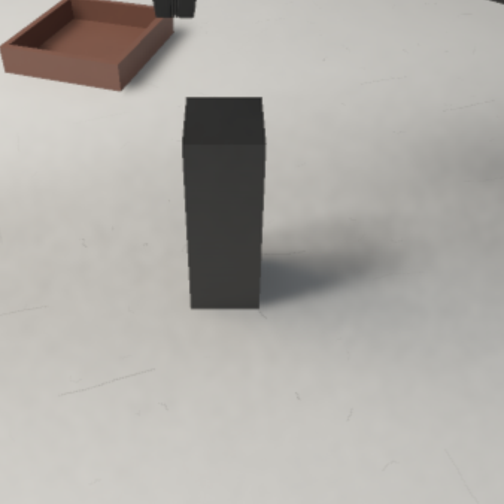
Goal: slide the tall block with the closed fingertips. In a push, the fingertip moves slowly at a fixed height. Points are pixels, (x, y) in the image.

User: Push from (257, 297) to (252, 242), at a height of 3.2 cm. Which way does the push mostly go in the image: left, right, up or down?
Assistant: up

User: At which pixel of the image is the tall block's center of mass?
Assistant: (224, 208)

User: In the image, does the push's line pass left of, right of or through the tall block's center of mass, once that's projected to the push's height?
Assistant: Right of it

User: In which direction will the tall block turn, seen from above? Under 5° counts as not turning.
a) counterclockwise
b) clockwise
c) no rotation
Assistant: a
